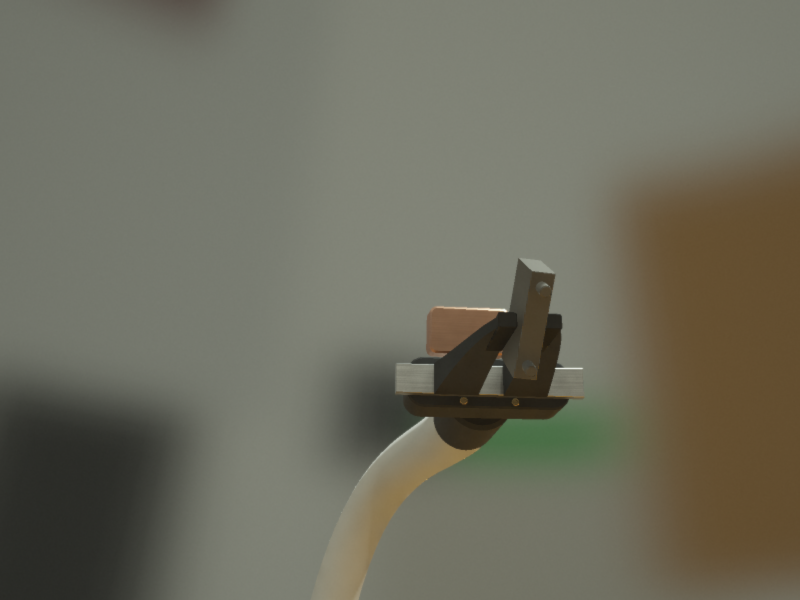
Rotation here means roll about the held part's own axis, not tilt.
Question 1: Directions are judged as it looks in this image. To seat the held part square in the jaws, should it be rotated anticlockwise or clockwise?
Anticlockwise
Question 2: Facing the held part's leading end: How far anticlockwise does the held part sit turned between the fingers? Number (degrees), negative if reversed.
-4.6
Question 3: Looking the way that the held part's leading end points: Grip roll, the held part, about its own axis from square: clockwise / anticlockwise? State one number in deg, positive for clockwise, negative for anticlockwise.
-4.6
